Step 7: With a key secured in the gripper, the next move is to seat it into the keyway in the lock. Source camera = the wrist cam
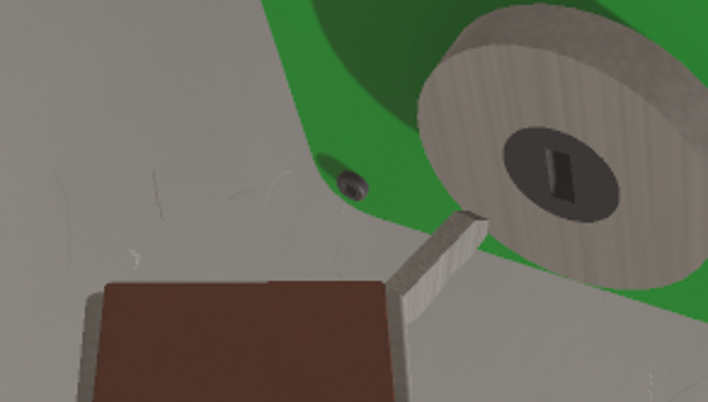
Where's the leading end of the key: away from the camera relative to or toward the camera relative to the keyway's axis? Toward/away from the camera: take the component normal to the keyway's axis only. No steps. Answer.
away
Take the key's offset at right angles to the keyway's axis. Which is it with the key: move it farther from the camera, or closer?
Move it closer to the camera, 2.4 mm.
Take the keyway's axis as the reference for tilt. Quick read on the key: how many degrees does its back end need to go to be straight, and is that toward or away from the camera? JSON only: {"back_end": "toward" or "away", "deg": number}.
{"back_end": "away", "deg": 12}
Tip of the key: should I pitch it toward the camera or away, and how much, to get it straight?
Toward, 12°
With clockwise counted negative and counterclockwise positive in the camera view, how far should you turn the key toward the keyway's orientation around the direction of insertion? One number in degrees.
+10°
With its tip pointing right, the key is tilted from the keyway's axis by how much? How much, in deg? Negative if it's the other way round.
+6
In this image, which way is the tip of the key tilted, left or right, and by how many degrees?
Right, 6 degrees
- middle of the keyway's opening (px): (560, 175)
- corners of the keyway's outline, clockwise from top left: (544, 147), (569, 154), (575, 203), (551, 196)
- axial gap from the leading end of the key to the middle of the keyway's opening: 7.7 mm
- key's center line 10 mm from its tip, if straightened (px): (423, 300)
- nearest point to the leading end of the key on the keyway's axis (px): (520, 234)
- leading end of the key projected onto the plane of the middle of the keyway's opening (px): (518, 165)
